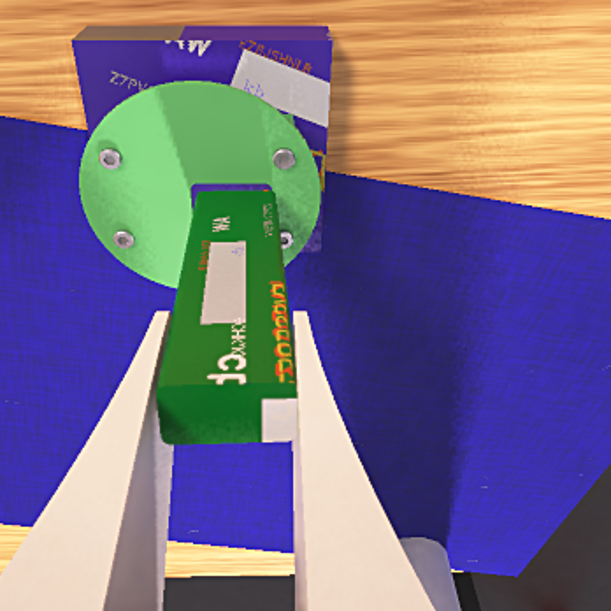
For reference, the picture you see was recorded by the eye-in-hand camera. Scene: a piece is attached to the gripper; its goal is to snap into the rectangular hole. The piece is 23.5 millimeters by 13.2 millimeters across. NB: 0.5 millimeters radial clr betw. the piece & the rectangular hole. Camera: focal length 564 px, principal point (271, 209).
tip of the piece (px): (236, 210)
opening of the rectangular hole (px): (231, 203)
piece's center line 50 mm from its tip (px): (232, 307)
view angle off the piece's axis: 25 deg
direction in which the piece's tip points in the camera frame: [-0.04, -0.42, 0.91]
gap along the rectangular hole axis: 2.7 mm
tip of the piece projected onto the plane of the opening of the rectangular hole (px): (237, 206)

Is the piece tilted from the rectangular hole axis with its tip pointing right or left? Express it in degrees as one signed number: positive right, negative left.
-1

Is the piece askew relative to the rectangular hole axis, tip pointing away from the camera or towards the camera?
away

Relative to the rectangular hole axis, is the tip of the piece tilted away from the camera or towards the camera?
away

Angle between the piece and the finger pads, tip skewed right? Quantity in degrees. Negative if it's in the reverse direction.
-2

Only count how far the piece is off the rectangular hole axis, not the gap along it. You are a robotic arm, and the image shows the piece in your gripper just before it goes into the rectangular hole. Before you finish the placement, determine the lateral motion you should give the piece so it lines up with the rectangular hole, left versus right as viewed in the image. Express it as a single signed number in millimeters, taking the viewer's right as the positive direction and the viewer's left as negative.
-1.7 mm

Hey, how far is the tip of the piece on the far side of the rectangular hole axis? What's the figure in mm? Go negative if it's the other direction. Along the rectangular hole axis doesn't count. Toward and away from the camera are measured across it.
0.7
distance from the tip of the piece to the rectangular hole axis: 1.8 mm
